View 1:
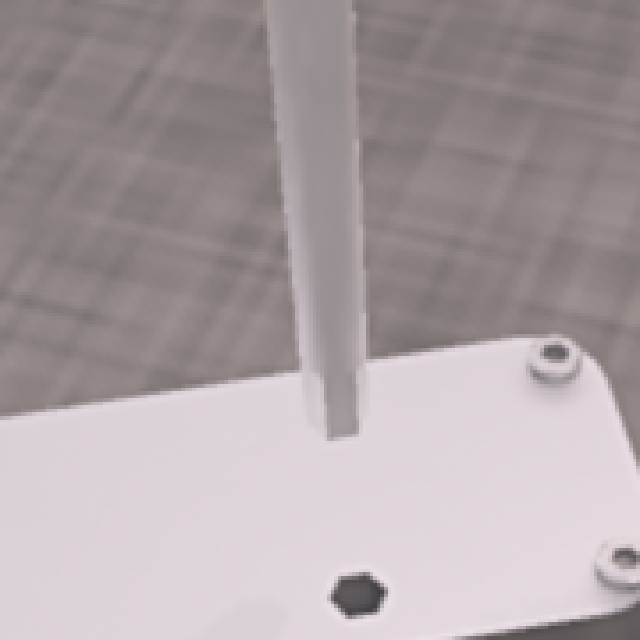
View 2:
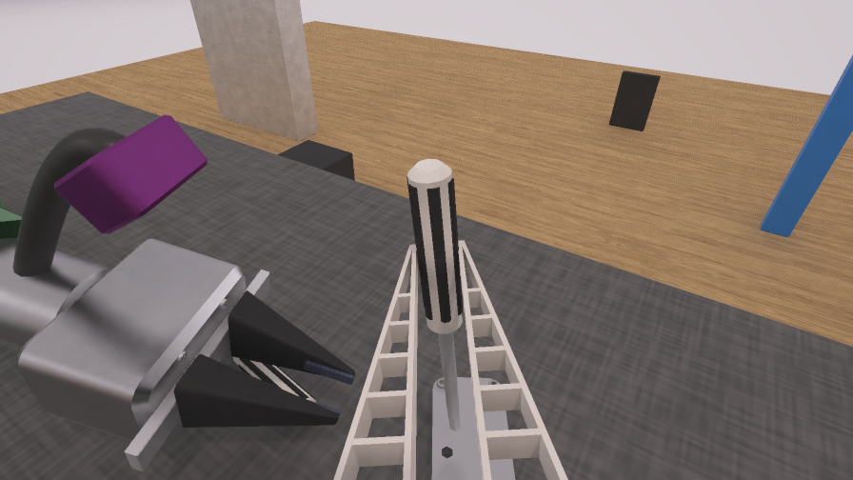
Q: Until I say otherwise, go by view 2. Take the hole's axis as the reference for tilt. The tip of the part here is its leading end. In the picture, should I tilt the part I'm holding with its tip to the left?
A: Yes
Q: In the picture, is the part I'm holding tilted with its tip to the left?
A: No
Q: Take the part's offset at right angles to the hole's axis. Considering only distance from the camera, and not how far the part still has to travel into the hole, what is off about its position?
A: It is too far from the camera
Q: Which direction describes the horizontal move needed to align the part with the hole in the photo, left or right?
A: Left
